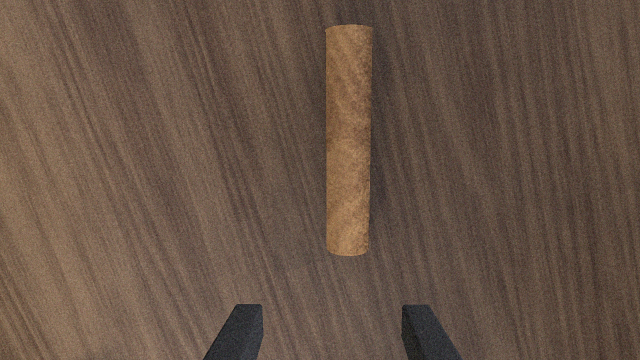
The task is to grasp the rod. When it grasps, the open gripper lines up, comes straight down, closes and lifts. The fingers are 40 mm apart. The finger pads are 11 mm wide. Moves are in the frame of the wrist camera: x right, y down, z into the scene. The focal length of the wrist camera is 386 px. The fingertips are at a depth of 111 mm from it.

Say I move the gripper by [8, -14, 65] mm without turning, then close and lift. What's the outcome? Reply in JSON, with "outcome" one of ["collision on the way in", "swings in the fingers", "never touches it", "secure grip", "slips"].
{"outcome": "secure grip"}
